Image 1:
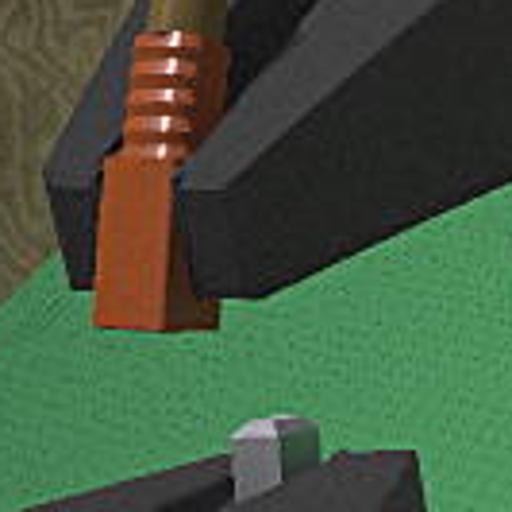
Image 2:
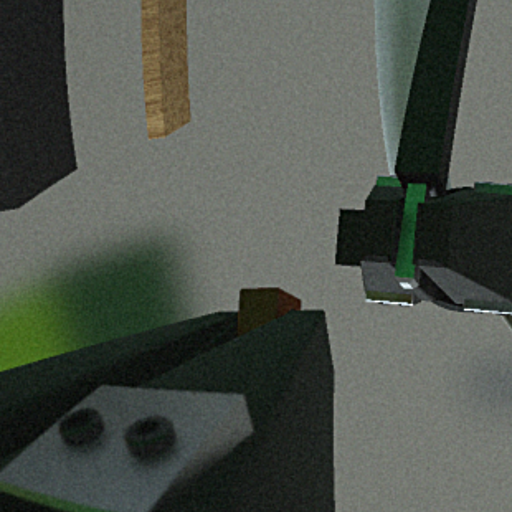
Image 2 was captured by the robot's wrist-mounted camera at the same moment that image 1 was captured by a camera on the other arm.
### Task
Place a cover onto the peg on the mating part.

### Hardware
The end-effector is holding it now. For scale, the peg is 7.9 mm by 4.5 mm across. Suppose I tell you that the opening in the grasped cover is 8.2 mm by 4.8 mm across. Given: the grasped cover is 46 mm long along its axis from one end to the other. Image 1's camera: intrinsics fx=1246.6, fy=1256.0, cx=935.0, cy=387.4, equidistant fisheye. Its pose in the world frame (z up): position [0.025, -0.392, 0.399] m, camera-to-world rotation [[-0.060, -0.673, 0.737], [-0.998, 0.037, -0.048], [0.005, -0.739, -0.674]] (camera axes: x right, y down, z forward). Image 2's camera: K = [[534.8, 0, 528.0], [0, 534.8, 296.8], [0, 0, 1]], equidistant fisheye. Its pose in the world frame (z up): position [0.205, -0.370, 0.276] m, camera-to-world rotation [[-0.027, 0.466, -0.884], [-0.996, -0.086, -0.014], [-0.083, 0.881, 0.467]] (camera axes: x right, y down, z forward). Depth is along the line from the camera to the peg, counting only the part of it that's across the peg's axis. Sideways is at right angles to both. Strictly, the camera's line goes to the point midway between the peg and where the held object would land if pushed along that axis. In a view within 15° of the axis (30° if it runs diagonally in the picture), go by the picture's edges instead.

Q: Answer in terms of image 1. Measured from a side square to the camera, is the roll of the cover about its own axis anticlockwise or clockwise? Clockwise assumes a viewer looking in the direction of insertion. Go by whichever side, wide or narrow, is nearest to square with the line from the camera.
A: Clockwise
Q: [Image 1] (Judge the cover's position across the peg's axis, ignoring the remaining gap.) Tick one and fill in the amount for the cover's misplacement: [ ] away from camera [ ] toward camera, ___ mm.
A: Away from camera, 29.7 mm
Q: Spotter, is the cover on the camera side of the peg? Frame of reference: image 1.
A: No
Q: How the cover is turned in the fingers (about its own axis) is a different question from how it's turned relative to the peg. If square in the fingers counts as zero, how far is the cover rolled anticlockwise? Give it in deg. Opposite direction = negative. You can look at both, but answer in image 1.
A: 0
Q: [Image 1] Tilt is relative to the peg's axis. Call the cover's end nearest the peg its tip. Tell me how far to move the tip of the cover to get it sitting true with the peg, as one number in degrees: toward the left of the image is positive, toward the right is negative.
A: -6°
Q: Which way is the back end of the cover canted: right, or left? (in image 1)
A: It's canted right.
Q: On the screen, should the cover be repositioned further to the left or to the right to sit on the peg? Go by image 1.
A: It should be repositioned further to the right.
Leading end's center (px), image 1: (157, 330)
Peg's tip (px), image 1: (275, 418)
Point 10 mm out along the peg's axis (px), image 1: (269, 296)
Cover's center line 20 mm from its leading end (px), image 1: (172, 135)
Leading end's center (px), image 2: (271, 294)
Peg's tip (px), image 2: (406, 285)
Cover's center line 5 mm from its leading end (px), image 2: (270, 317)
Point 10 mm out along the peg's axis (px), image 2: (401, 327)
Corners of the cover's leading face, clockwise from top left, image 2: (238, 287), (278, 286), (302, 299), (265, 300)
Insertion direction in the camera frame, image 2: [0.08, -0.98, 0.19]
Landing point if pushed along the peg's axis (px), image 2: (278, 256)
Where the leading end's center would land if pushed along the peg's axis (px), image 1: (161, 409)
